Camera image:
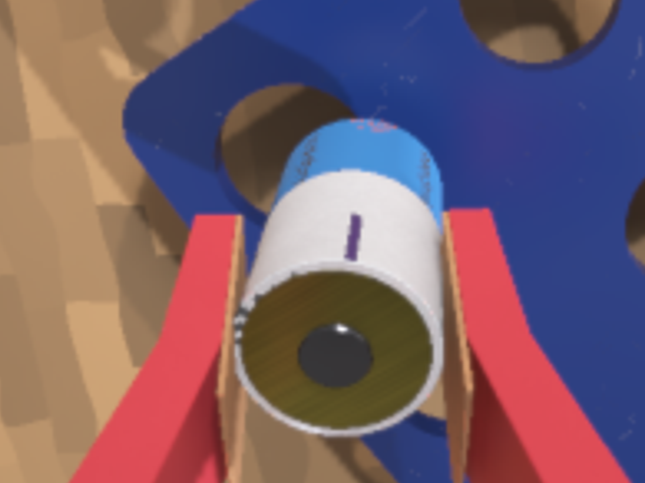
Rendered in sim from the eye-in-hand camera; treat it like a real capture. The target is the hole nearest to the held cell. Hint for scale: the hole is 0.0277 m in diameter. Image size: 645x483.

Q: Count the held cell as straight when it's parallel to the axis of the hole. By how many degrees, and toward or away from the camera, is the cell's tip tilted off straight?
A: 4 degrees, toward the camera.
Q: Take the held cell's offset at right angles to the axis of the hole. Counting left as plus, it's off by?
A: -12 mm
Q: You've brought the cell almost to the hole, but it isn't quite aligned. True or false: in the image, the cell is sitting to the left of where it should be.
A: False
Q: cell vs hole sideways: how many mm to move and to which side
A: 12 mm, left
